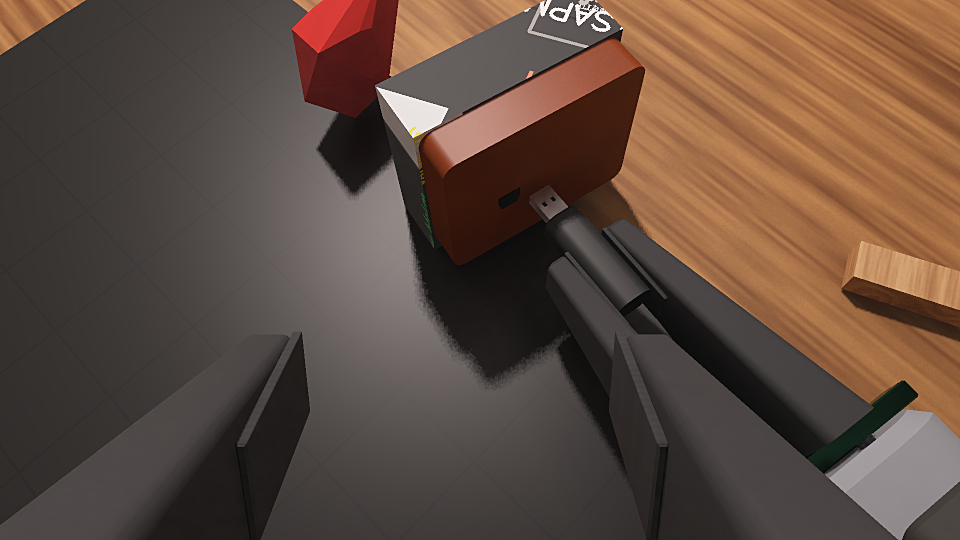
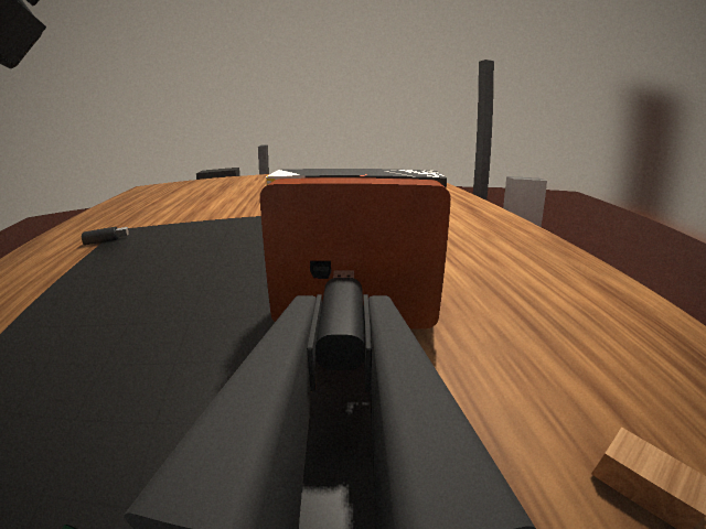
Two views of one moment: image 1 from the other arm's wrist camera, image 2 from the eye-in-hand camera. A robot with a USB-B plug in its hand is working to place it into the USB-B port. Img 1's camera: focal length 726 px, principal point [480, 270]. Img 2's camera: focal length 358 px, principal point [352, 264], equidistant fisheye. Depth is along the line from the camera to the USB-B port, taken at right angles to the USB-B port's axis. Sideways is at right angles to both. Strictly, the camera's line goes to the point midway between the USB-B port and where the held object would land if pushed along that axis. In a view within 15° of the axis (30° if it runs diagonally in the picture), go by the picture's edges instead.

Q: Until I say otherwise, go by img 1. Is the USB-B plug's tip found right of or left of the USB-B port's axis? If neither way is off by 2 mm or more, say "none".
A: right
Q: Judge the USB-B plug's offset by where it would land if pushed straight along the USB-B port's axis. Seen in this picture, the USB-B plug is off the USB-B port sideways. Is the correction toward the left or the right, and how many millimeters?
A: Toward the left, 8.4 mm
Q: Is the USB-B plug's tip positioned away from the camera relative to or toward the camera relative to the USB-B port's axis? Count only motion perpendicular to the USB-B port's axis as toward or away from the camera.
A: away
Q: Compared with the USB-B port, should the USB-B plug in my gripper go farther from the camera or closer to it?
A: It should go closer to the camera.
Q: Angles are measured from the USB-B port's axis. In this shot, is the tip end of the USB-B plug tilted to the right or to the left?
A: It's tilted to the left.
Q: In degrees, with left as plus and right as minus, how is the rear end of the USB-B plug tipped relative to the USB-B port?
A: -2°
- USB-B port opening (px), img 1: [509, 199]
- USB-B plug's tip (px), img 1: [538, 195]
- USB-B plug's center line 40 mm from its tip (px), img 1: [612, 282]
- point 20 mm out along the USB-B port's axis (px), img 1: [542, 243]
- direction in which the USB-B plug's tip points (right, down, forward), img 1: [-0.57, -0.73, 0.38]
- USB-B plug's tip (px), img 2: [344, 278]
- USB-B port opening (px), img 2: [320, 269]
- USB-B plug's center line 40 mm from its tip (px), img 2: [341, 333]
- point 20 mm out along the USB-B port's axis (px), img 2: [313, 291]
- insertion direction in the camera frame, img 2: [0.04, -0.38, 0.92]
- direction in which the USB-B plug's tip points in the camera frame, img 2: [0.00, -0.38, 0.92]
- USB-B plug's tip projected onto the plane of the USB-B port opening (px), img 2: [344, 275]
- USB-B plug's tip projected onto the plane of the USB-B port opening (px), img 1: [533, 189]
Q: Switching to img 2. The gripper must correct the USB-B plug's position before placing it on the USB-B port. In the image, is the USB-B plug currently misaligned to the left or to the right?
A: To the right
